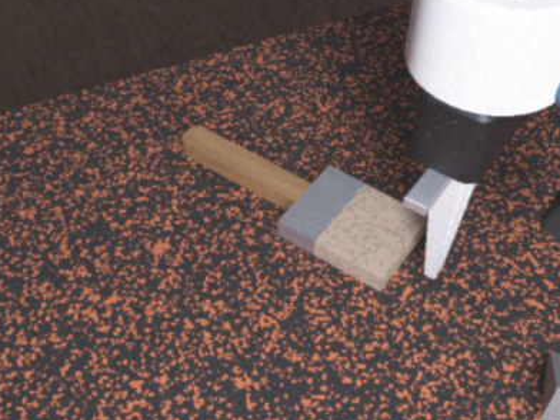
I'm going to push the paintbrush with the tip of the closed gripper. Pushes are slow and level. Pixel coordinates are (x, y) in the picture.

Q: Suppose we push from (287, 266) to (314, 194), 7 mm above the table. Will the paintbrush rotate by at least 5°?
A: No.
